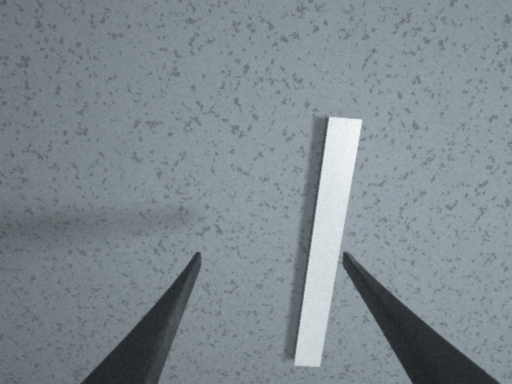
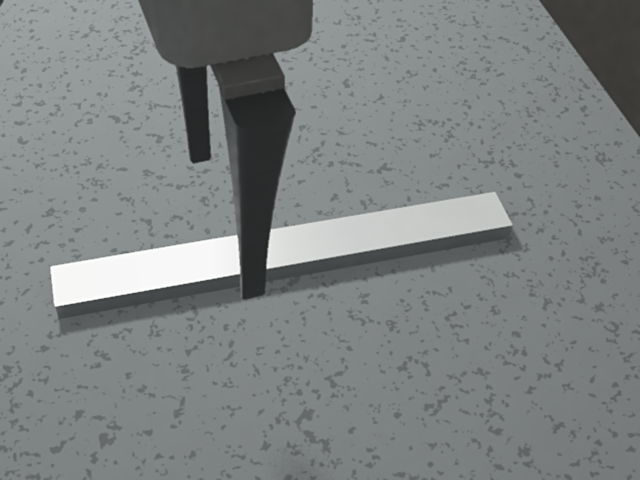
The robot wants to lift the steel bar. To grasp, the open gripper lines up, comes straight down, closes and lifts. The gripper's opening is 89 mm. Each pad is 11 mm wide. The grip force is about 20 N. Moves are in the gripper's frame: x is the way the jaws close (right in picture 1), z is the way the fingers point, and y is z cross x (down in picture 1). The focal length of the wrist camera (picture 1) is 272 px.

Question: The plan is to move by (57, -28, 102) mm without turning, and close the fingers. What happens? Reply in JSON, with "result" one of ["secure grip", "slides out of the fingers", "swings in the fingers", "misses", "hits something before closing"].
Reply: {"result": "swings in the fingers"}
